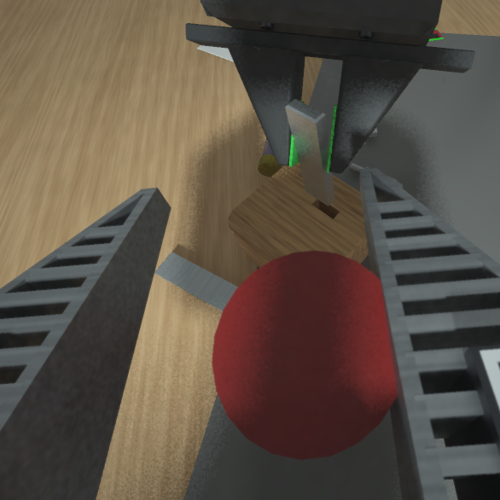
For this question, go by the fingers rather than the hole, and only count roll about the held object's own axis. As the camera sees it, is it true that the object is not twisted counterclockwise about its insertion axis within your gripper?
Yes
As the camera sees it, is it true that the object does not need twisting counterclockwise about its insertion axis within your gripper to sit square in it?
No
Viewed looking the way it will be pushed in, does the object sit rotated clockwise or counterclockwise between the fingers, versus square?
clockwise
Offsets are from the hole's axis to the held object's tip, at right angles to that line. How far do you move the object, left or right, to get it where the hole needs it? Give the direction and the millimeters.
2.0 mm right
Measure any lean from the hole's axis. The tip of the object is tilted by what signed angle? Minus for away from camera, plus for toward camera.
-2.5°
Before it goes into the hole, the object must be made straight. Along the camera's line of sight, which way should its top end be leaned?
Away from the camera
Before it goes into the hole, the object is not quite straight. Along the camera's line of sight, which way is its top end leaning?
Toward the camera
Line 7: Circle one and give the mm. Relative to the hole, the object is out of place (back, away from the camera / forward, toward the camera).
Back, away from the camera, 2.2 mm
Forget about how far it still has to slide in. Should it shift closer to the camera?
Yes
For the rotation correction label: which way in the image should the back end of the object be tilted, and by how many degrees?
Right, 2.2°
